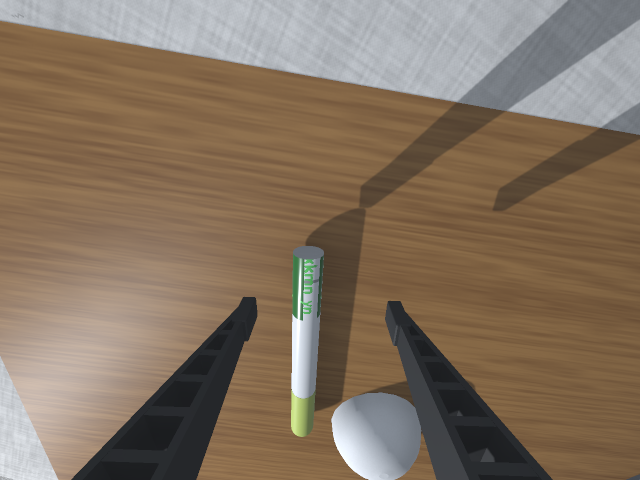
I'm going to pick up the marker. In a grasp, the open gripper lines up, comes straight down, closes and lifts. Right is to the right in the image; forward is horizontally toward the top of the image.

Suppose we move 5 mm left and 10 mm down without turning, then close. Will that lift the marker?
No

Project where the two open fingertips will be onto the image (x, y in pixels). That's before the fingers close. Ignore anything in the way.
(252, 292) and (371, 295)

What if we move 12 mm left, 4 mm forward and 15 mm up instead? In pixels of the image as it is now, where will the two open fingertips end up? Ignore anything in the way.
(215, 321) and (363, 325)

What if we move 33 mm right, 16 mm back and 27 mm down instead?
(328, 301) and (430, 303)
